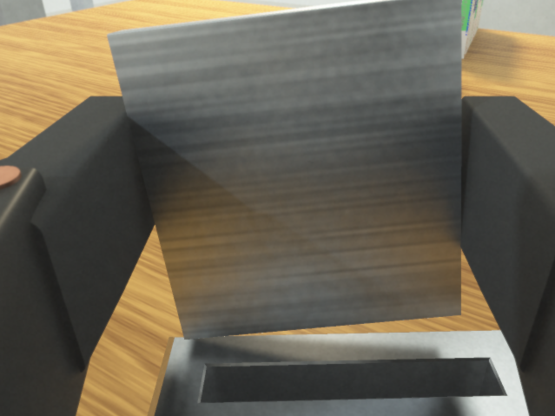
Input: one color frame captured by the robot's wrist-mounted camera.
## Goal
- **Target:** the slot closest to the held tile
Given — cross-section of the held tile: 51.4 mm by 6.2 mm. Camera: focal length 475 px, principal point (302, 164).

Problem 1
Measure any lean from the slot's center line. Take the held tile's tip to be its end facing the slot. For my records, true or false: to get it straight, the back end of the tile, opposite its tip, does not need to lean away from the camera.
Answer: True
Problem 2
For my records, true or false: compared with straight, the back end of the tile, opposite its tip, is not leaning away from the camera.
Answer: False
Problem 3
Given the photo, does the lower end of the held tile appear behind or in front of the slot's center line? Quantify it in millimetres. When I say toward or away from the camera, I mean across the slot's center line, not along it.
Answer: behind, 9.2 mm
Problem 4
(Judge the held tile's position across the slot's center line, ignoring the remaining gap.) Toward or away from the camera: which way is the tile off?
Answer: Away from the camera
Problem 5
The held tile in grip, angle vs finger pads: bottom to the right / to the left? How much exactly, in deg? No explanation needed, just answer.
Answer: right, 7 degrees
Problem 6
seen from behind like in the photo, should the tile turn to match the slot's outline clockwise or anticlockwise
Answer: anticlockwise
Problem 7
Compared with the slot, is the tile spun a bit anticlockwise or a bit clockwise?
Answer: clockwise
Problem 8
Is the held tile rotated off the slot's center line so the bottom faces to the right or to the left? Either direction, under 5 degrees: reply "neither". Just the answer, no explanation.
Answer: right
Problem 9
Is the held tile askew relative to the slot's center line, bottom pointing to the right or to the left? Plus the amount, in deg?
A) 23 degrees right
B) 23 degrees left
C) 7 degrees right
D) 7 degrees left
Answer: C
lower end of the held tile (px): (320, 317)
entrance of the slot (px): (351, 379)
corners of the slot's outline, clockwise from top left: (206, 365), (489, 359), (504, 393), (200, 401)
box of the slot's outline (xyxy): [200, 359, 504, 401]
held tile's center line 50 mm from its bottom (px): (287, 52)
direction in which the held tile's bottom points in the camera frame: [0.12, 0.93, 0.35]
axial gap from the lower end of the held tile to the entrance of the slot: 5.0 mm
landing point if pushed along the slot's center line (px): (319, 335)
